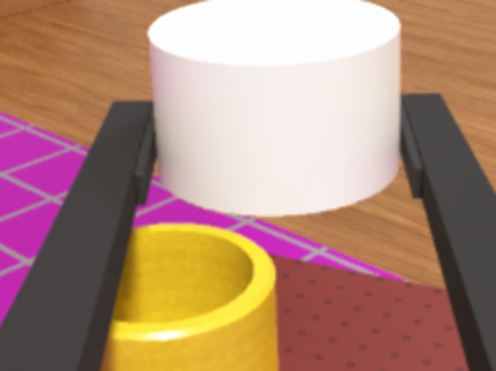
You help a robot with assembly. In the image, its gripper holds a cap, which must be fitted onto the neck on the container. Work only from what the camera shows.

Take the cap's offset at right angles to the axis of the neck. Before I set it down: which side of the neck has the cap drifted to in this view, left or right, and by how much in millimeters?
Right, 15 millimeters
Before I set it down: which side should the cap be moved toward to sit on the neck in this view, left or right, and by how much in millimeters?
Left, 15 millimeters
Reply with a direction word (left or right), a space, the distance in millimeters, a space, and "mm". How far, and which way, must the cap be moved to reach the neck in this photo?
left 15 mm
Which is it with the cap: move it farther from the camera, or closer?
Move it closer to the camera, 23 mm.
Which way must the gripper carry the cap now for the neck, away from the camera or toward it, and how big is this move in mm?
Toward the camera, 23 mm.
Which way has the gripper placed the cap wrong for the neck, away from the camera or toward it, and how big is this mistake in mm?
Away from the camera, 23 mm.
